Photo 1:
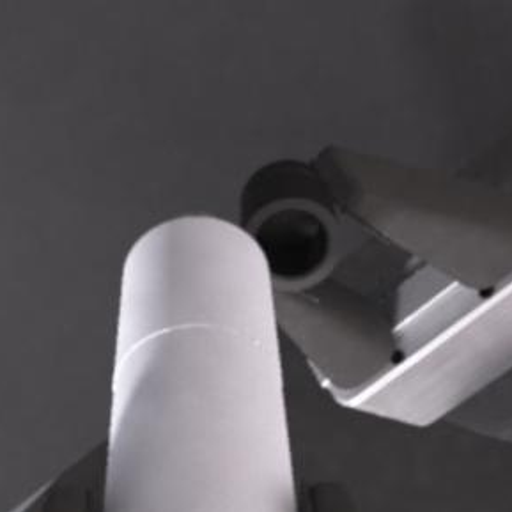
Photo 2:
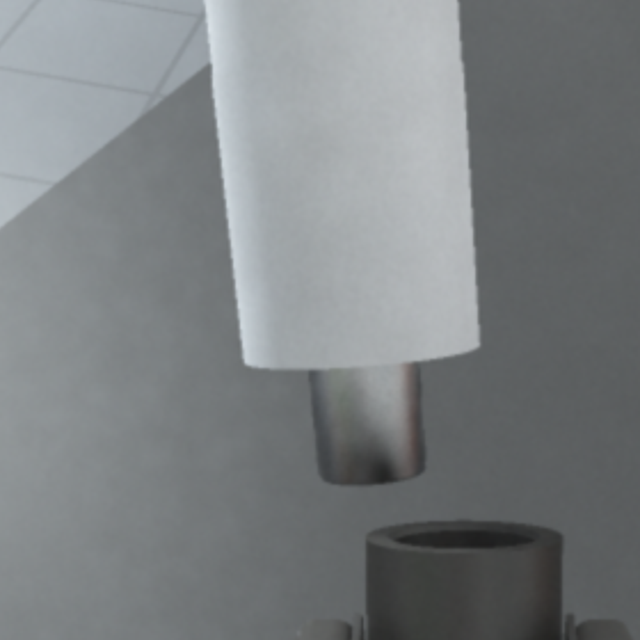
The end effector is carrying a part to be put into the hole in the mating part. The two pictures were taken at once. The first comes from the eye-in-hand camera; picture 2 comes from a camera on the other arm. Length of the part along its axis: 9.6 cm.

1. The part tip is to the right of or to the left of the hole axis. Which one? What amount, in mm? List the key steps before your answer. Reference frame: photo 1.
Tip at [195, 238], hole at [291, 246]
Gap along the axis ≈ 5.3 mm
Pushed straight in, it lands at [196, 228]
Its miss has a component of 94.2 px to the left
Scale that way ≈ 4.39 px/mm
Offset = 94.2 / 4.39 = 21.5 mm
=> Left, 21.5 mm

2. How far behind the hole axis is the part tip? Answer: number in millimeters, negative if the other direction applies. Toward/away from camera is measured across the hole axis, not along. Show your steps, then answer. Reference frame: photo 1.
Photo 1: tip at [195, 238], hole at [291, 246]
Photo 2: tip at [373, 473], hole at [464, 535]
Let g be the gap along the axis, d the offset away from photo 1's camera, and s the offset to the right in photo 1
s ≈ -21.5 mm
In photo 1 it looks -4.9 mm out along the axis: 0.44 g + 0.89 d + 0.11 s = -4.9
In photo 2 it looks 8.3 mm out along the axis: 0.99 g - 0.12 d - 0.11 s = 8.3
Solving: g = 5.3 mm, d = -5.5 mm
=> -5.5

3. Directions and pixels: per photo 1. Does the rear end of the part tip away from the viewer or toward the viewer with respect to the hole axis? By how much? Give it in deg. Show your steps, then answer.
If it were straight, the part would be seen about 25° from end-on
It's seen about 32° from end-on
Its rear end leans 32 - 25 = 7° away from the viewer, so its tip points toward the viewer
=> Away, 7°

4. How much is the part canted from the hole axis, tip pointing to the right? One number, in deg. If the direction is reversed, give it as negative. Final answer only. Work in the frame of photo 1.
-2
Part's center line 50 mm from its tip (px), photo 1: [197, 390]
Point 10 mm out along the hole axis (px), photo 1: [293, 266]
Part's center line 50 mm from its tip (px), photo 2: [338, 74]
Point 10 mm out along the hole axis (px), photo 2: [464, 450]
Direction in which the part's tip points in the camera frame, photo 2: [0.06, 0.97, 0.25]
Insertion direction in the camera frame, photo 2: [0.00, 0.99, 0.14]
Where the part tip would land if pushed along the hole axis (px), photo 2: [373, 512]
